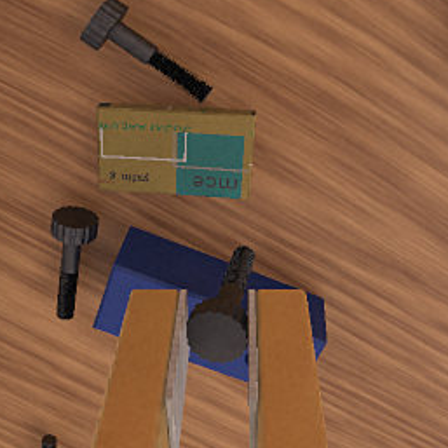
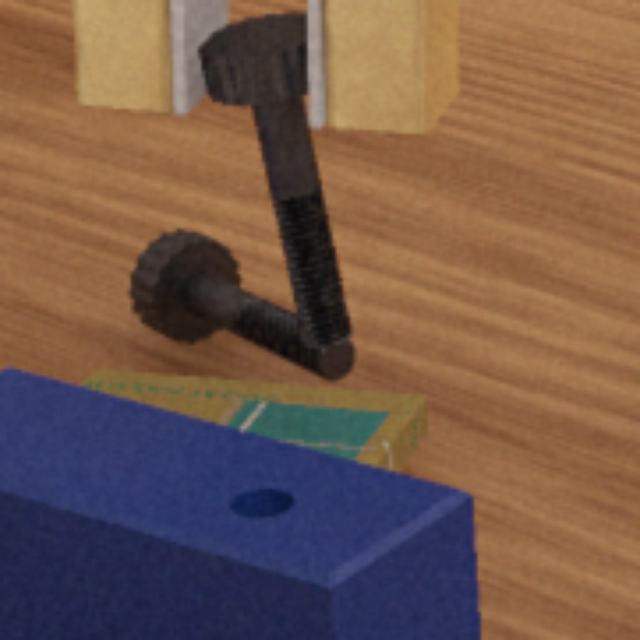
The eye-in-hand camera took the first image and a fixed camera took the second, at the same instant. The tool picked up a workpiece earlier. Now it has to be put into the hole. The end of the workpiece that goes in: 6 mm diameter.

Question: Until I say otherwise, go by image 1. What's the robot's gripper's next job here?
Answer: Tilt the workpiece's back end 7° right, pivoting on its tip. Shift the workpiece 5.6 mm right and 36.2 mm away from the camera. Then slide it straight in.
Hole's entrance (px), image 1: (255, 359)
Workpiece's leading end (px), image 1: (244, 254)
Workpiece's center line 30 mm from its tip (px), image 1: (221, 320)
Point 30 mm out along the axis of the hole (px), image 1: (251, 429)
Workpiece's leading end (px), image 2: (327, 338)
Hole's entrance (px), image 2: (262, 503)
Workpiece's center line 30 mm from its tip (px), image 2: (275, 90)
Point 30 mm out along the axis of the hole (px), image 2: (238, 235)
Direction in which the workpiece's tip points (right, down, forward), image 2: [0.17, 0.90, 0.40]
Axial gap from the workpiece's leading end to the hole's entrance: 2.4 mm
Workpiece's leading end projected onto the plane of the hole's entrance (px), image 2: (329, 358)
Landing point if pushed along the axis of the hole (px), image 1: (244, 250)
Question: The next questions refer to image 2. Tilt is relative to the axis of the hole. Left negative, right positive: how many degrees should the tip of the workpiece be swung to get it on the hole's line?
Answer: -7°
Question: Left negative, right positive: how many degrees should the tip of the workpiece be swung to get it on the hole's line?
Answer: -7°
